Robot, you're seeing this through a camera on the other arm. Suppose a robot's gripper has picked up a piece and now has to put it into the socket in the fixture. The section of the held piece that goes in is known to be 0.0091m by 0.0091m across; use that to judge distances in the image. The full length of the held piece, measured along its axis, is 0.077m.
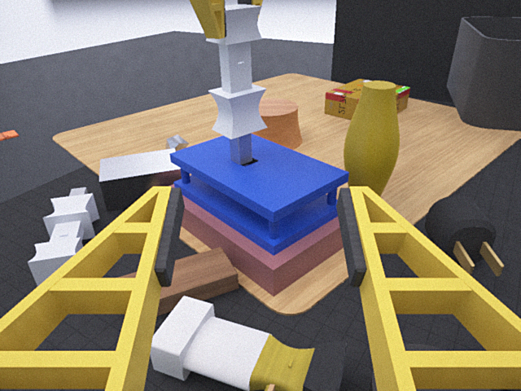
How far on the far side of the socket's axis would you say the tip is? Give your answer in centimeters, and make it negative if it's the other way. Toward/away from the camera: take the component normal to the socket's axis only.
0.03
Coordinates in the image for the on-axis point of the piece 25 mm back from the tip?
[239, 117]
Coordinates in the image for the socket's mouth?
[245, 160]
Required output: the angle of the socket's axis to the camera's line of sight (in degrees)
65
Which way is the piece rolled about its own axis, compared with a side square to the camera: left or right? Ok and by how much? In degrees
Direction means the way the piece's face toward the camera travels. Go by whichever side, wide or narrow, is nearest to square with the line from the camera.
Unclear from this view: somewhere between 23 deg right and 52 deg right. I'd look again from closer, or from another side.
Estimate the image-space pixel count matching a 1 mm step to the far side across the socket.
0.8
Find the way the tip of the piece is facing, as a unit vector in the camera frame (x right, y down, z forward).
[0.03, 0.85, 0.52]
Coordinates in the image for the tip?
[241, 160]
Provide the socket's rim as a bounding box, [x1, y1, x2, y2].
[233, 155, 258, 166]
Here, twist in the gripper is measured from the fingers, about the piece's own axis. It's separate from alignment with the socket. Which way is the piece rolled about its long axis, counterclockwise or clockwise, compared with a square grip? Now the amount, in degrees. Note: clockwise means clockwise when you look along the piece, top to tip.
Can't tell exactly from this view: probably between 47 deg clockwise and 18 deg clockwise. A closer look or another angle would help.
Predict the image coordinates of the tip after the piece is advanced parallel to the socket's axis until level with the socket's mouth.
[241, 160]
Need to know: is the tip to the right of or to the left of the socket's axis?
Left
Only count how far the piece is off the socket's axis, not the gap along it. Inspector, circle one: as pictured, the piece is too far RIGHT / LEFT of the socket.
Left
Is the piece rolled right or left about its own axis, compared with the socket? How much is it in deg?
Unclear from this view: probably between 7 deg left and 22 deg right. I'd look again from closer, or from another side.
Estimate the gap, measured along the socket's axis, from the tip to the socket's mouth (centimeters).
0.02
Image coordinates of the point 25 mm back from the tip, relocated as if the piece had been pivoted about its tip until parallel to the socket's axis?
[239, 117]
